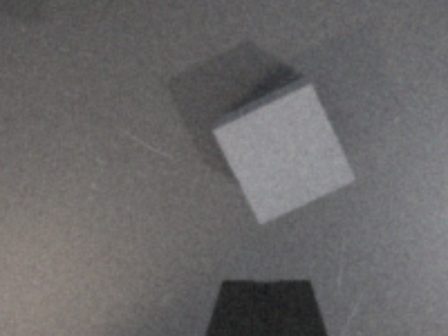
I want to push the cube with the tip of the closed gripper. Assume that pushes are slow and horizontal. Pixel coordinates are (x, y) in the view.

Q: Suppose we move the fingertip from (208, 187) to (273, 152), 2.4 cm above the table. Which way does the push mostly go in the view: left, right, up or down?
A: right

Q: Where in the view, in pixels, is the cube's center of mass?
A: (283, 146)

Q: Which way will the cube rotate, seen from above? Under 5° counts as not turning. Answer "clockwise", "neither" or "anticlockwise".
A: neither
